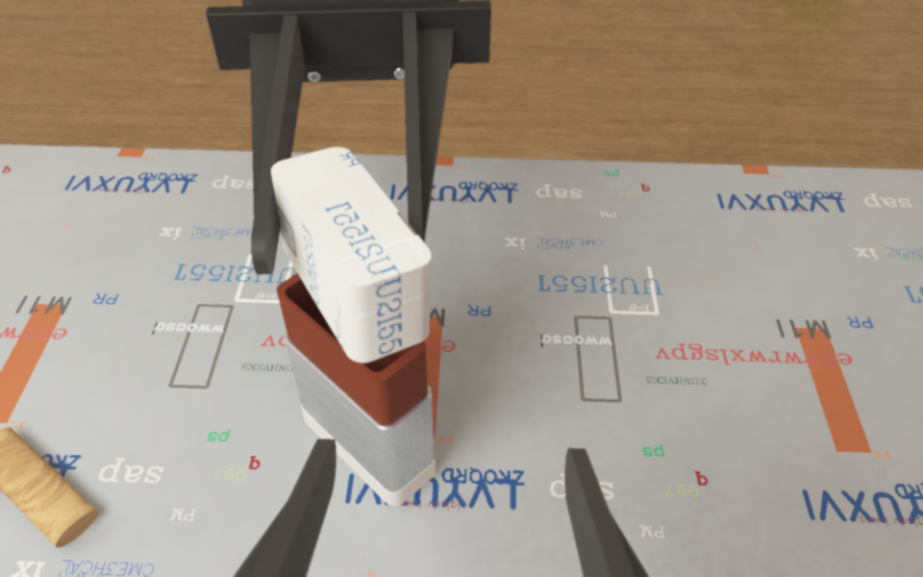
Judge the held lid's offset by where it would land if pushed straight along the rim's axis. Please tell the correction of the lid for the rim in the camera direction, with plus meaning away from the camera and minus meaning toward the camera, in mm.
+8.1 mm
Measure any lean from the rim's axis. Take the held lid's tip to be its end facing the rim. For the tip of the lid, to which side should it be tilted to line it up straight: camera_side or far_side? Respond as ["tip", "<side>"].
["tip", "far_side"]
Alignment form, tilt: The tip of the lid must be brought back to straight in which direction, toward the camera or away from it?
The tip must be brought back 3.2° away from the camera.
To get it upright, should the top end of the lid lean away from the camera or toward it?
toward
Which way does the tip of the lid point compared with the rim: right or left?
Left
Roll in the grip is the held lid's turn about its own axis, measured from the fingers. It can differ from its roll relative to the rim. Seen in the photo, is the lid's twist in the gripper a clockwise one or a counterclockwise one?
It's a counterclockwise twist.
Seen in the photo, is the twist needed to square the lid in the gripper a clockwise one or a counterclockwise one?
It's a clockwise twist.
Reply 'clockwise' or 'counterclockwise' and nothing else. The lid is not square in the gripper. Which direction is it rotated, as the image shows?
counterclockwise
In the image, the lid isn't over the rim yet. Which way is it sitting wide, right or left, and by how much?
Right, 2.4 mm
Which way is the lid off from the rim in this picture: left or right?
right
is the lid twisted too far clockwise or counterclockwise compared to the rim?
clockwise
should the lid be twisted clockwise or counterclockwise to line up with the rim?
counterclockwise
